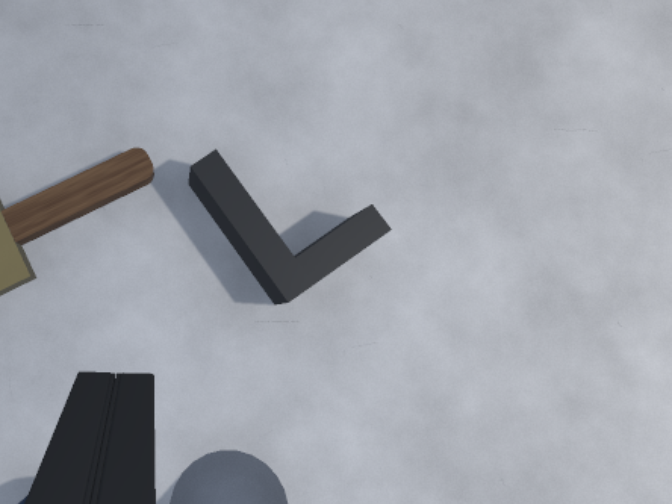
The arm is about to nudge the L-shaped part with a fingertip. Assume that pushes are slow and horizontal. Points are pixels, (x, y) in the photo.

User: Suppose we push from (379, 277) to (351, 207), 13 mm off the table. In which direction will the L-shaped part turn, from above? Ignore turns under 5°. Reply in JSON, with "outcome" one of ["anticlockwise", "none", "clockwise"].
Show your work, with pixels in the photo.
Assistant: In the photo, it goes mostly up.
The center of mass is at (277, 236).
The push's line passes right of the center of mass.
Pushing up, right of the center of mass, turns it counterclockwise.
Answer: {"outcome": "anticlockwise"}
